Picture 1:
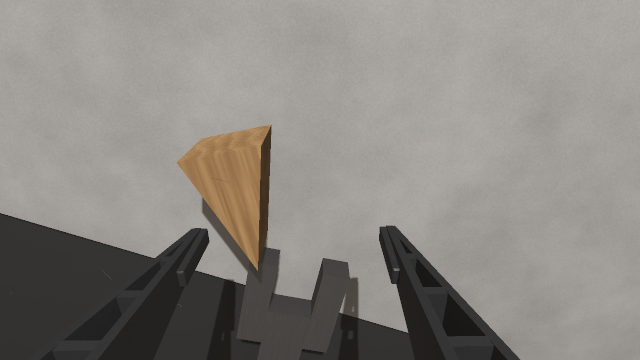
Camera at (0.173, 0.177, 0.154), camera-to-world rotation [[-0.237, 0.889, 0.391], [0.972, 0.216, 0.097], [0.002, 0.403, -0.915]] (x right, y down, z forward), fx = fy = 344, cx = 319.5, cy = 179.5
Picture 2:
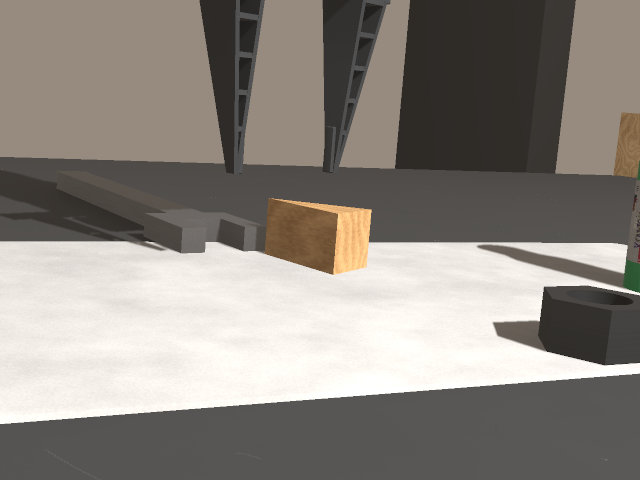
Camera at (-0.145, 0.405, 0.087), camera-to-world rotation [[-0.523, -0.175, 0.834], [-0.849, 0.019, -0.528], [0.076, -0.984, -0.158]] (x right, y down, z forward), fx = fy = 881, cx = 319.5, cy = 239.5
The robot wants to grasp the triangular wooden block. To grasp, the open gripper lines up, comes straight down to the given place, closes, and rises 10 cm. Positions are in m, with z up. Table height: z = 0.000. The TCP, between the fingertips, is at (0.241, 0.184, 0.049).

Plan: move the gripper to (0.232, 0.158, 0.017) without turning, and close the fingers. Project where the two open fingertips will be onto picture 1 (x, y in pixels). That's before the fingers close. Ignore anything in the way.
(169, 163) and (313, 161)

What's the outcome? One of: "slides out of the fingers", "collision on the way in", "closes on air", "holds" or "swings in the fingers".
holds
